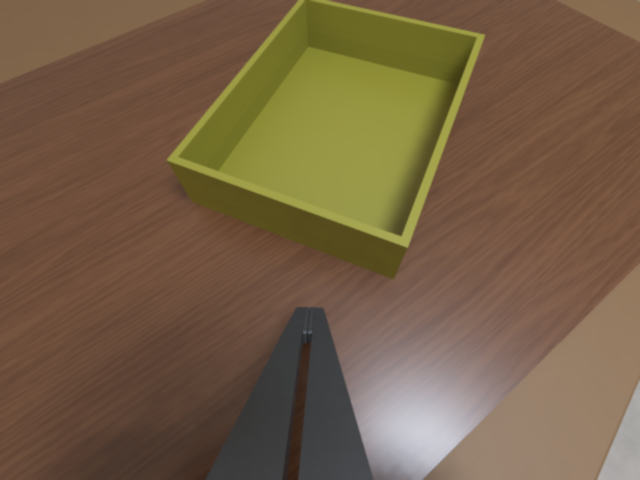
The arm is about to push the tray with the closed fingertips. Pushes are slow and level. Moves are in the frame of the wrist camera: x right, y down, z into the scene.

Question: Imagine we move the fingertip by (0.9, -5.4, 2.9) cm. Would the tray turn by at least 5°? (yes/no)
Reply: no

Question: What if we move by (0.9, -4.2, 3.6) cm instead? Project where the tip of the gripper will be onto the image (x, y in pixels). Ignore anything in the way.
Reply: (328, 223)

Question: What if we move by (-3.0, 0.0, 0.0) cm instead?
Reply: (244, 311)
